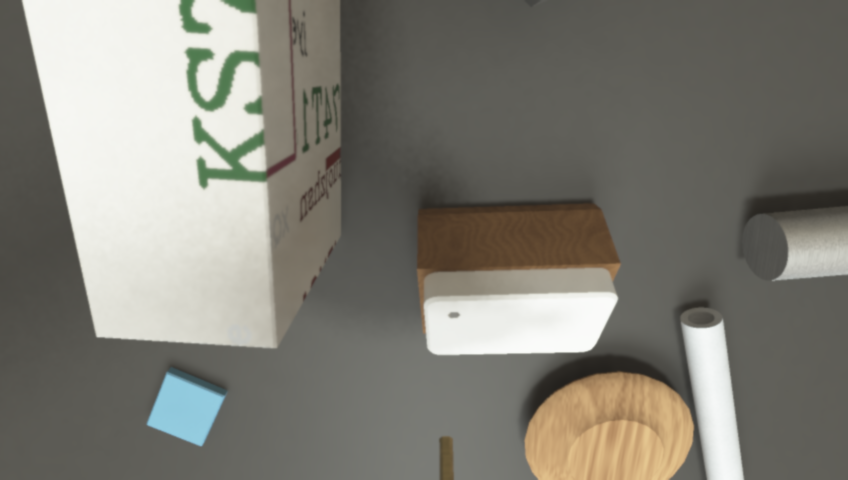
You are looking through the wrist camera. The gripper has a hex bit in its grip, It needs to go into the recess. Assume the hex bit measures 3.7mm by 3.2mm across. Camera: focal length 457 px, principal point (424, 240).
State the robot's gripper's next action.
Tilt the hex bit's back end 3 degrees farther from the camera, pivoting on its tip. Shift the hex bit 4 mm right and 1 mm closer to the camera. Then guide it straight in.
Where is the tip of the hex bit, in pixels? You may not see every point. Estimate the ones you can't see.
(446, 437)
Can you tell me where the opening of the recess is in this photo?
(454, 315)
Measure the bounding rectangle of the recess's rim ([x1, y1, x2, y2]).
[447, 312, 460, 318]
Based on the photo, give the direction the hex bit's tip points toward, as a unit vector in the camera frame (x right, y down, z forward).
[0.02, -0.72, 0.69]
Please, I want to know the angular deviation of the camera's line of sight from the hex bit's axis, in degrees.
69
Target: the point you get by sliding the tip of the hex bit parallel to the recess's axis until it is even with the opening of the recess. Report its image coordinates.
(442, 316)
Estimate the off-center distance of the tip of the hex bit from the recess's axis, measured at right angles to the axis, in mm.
4
